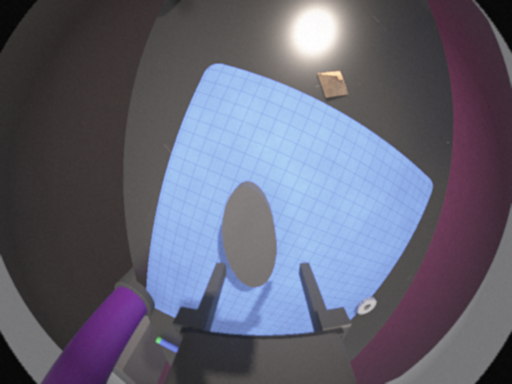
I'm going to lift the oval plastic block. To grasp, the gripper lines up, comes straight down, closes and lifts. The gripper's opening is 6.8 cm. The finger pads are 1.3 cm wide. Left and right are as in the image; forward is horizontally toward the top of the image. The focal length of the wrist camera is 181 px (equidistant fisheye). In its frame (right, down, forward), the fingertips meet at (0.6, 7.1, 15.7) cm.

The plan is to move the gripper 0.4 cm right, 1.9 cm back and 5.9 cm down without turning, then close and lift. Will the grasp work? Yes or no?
No

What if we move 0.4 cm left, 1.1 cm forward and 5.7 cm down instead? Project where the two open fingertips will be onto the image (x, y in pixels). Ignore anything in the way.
(230, 232) and (287, 232)

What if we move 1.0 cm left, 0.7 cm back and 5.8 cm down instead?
(227, 245) and (282, 245)

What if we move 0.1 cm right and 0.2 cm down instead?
(227, 266) and (299, 266)

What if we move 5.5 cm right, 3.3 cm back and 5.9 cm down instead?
(278, 262) and (328, 259)
